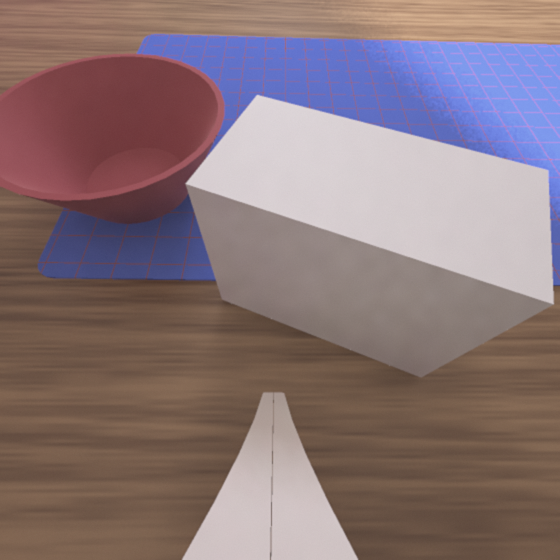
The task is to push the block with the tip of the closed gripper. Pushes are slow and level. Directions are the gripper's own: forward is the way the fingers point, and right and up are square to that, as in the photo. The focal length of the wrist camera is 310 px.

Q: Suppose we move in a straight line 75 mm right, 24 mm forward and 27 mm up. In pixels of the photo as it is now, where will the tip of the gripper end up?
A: (443, 317)

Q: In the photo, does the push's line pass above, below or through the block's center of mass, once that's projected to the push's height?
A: Below it

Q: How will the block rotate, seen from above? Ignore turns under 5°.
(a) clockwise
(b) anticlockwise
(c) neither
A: b

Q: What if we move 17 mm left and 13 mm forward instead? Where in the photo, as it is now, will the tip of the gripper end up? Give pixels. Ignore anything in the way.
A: (233, 381)

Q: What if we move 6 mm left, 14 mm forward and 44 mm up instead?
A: (260, 281)

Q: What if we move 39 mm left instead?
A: (173, 399)

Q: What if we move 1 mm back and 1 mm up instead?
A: (273, 400)
